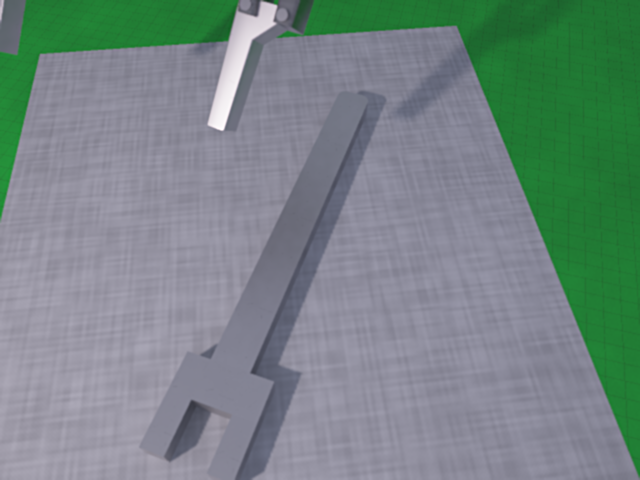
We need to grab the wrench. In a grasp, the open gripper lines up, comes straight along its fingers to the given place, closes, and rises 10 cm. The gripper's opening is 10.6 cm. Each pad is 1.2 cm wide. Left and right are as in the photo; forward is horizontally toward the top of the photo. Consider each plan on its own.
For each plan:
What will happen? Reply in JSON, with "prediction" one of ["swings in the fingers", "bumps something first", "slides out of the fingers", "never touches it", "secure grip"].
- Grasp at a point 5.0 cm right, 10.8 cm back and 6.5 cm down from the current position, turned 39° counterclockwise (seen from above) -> {"prediction": "slides out of the fingers"}
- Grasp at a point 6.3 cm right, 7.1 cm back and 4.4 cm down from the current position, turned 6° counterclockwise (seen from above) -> {"prediction": "never touches it"}
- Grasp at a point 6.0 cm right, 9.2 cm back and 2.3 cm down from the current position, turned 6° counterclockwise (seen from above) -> {"prediction": "never touches it"}
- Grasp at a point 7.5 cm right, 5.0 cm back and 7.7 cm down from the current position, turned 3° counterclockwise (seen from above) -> {"prediction": "bumps something first"}
